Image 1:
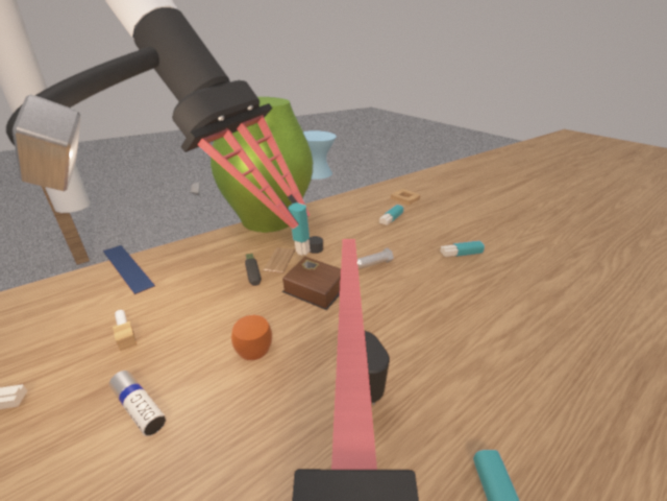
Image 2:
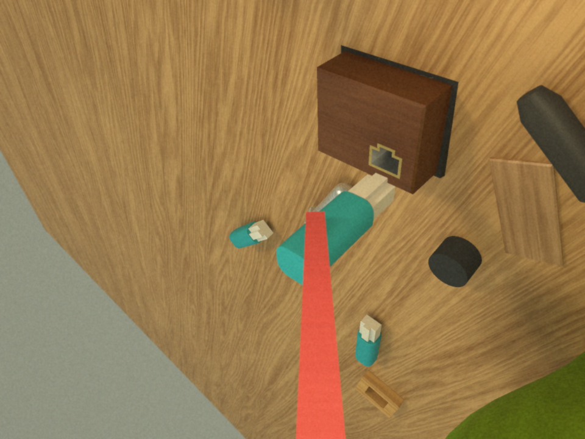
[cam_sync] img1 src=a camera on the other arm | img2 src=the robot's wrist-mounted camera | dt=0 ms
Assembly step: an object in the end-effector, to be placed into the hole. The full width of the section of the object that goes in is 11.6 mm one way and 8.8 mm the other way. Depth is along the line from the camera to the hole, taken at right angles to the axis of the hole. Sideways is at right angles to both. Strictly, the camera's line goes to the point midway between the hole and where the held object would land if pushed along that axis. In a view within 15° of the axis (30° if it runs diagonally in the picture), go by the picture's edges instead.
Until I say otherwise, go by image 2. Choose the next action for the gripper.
Shift the object 6.2 mm toward the top of the picture and 4.0 mm to the far side. Then guide it straight in.
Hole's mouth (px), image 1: (310, 264)
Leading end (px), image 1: (303, 251)
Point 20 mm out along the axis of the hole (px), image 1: (309, 248)
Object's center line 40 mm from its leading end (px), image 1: (298, 215)
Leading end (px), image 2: (380, 187)
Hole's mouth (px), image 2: (384, 161)
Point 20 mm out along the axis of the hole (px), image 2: (353, 187)
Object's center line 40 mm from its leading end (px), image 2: (311, 250)
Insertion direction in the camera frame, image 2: [0.67, -0.53, 0.52]
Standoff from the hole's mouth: 13.4 mm
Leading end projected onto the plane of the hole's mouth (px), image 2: (401, 169)
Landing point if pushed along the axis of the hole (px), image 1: (304, 262)
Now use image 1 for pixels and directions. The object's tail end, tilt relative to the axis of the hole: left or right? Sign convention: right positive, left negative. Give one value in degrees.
-1
